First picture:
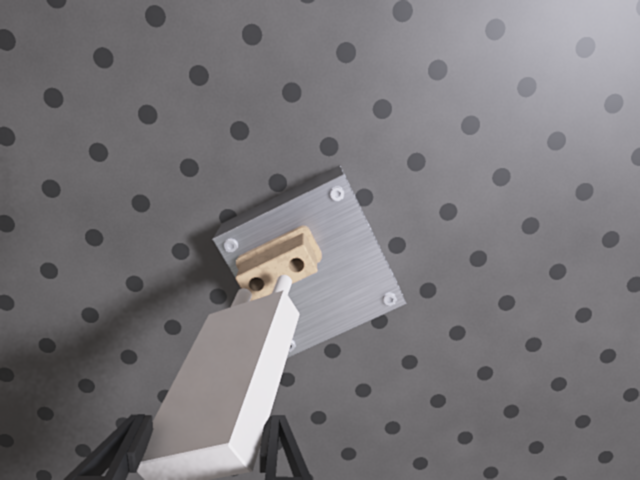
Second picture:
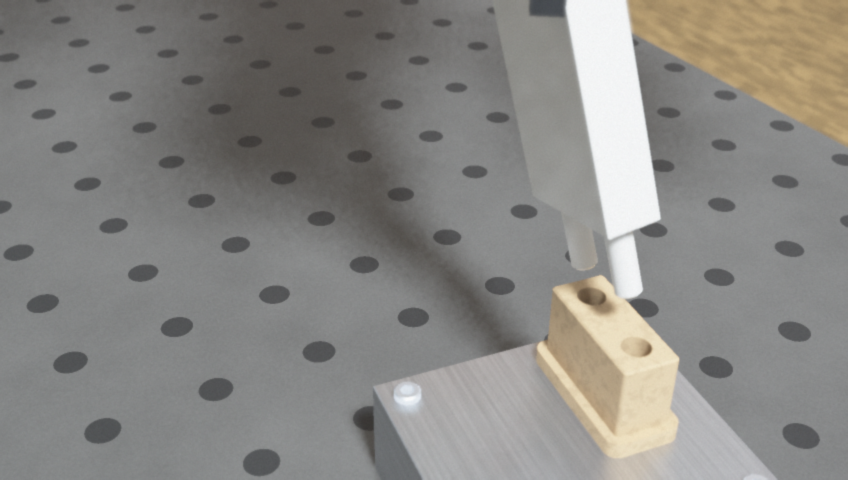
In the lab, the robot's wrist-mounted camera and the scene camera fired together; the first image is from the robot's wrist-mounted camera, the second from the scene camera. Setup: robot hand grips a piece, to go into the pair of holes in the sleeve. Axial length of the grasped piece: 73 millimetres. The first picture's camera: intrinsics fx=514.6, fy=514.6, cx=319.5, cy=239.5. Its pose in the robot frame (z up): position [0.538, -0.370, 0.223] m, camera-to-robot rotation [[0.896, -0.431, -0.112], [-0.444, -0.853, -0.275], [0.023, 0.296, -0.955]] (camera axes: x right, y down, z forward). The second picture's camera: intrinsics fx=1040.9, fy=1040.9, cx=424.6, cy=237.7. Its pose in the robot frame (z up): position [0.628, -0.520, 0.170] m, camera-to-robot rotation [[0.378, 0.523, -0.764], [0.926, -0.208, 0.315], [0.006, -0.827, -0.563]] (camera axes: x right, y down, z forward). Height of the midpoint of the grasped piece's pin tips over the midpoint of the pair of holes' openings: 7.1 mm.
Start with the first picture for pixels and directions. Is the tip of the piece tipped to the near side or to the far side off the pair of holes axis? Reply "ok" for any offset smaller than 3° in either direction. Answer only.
near side
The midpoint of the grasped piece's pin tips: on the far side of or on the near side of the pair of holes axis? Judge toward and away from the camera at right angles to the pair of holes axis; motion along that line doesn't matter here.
far side
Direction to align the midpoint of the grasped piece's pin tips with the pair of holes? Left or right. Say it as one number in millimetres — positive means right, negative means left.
+3.4
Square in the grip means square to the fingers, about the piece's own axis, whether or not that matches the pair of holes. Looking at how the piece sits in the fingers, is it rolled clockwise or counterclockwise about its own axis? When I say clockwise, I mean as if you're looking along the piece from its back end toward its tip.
counterclockwise
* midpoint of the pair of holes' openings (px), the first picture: (276, 274)
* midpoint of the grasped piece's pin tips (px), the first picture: (264, 286)
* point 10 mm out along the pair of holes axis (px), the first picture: (274, 284)
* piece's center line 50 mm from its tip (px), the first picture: (220, 394)
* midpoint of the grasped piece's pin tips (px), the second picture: (606, 279)
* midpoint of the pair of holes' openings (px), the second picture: (613, 320)
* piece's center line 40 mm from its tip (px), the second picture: (569, 81)
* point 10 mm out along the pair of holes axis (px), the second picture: (619, 279)
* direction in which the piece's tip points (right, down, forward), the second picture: [0.23, 0.90, 0.37]
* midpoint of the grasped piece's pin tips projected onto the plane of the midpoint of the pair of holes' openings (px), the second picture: (602, 308)
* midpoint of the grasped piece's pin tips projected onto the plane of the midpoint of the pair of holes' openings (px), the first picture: (266, 279)
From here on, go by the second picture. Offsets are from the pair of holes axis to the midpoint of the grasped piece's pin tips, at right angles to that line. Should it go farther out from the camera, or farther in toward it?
Farther in toward the camera, 3.5 mm.
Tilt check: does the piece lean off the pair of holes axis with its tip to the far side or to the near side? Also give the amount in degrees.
near side, 8°
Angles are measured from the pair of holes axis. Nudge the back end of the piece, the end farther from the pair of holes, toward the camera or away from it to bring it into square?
Toward the camera
